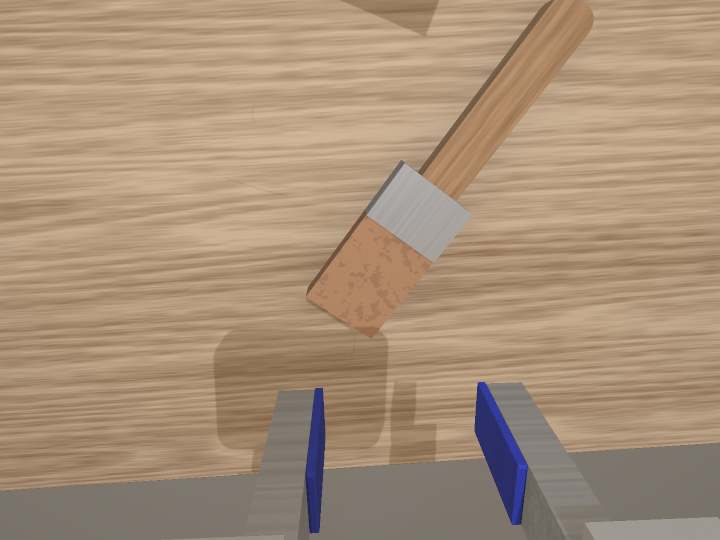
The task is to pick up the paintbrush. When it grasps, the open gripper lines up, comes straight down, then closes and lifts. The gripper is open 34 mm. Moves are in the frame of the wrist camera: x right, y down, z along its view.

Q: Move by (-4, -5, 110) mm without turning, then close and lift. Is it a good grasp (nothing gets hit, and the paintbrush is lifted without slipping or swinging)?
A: No.

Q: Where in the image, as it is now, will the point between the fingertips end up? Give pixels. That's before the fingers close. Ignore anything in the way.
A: (369, 327)

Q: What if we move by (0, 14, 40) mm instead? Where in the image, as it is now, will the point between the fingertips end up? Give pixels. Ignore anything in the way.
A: (388, 415)

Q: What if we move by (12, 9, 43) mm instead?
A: (424, 397)
